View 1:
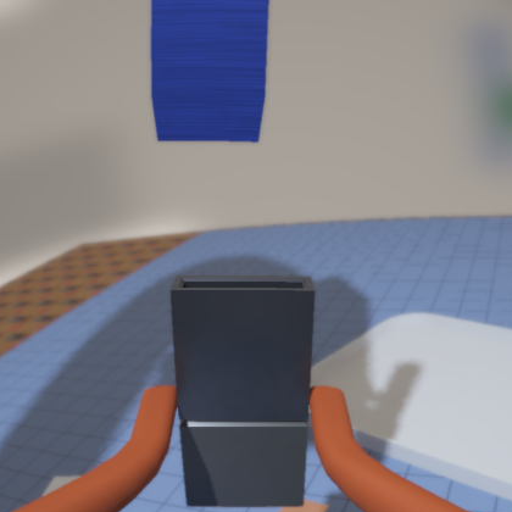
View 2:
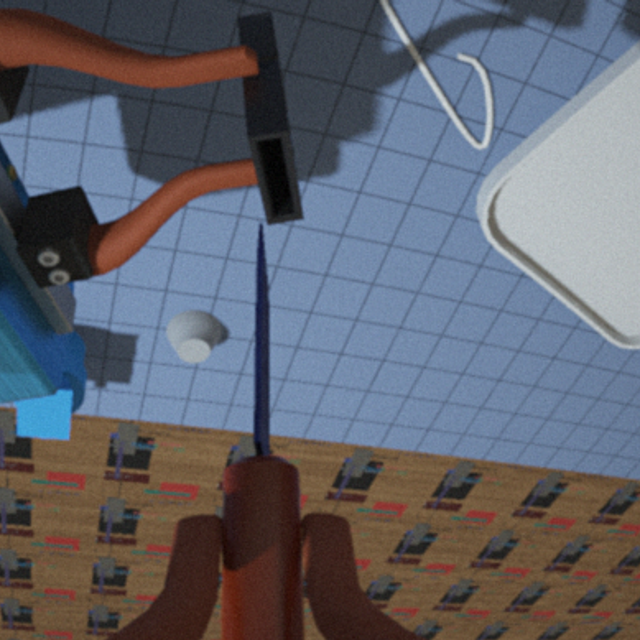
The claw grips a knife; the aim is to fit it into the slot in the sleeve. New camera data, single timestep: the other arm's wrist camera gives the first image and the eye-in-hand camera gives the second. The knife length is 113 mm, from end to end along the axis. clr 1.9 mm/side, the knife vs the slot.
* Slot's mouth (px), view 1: (243, 282)
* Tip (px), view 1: (207, 141)
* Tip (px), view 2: (264, 254)
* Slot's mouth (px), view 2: (277, 180)
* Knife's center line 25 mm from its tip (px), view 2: (262, 361)
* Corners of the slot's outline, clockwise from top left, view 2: (257, 143), (281, 139), (295, 215), (274, 218)
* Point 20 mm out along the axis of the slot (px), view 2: (285, 244)
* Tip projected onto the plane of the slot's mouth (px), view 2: (255, 163)
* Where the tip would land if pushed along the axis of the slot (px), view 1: (209, 289)

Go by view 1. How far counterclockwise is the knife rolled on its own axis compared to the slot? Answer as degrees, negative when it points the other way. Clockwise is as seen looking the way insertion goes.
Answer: -5

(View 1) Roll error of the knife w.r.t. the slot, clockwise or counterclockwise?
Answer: Clockwise

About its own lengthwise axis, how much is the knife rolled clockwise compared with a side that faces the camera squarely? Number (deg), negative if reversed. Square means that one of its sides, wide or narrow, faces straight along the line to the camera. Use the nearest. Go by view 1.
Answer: +10

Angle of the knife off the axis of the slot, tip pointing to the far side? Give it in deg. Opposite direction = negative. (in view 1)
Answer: +5

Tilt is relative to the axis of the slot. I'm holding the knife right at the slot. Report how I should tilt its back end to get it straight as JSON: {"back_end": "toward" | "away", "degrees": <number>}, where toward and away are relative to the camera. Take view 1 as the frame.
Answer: {"back_end": "away", "degrees": 5}

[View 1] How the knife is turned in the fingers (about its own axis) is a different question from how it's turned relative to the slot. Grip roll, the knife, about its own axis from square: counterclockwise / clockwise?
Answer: Counterclockwise

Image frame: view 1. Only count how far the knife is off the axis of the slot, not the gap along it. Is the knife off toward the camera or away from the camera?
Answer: toward the camera

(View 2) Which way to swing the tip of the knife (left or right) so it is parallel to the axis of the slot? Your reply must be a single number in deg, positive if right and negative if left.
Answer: -5

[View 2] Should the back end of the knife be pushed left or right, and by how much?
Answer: Right, 5°
